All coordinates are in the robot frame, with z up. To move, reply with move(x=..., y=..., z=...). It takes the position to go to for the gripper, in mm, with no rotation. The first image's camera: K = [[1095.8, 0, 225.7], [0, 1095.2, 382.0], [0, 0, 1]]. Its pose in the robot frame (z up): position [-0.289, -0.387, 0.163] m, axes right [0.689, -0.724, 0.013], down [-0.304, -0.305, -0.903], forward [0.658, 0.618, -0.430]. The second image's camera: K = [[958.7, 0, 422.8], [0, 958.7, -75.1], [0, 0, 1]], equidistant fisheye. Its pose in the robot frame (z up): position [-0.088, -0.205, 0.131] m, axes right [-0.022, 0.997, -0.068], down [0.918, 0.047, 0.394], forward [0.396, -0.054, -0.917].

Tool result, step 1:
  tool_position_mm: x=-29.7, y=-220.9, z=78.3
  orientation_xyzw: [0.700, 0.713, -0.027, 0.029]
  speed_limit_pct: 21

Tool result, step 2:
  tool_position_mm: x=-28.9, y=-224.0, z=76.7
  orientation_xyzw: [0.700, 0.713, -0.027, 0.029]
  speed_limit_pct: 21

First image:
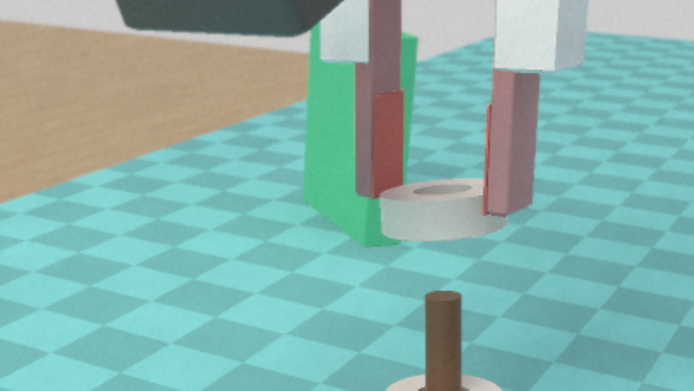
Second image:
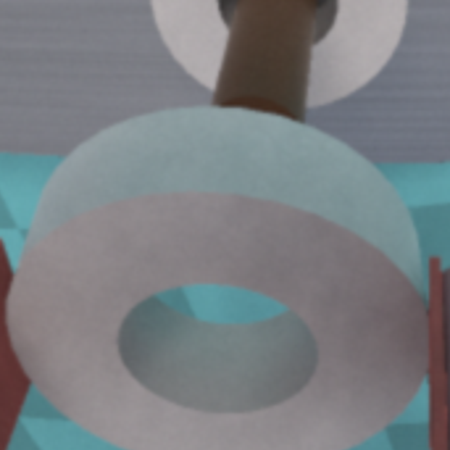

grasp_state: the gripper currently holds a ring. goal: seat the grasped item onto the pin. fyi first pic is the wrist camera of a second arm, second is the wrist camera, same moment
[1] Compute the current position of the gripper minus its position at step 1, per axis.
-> x=0.8, y=-3.1, z=-1.6
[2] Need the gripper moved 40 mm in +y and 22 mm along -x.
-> move(x=-50.9, y=-184.0, z=76.7)
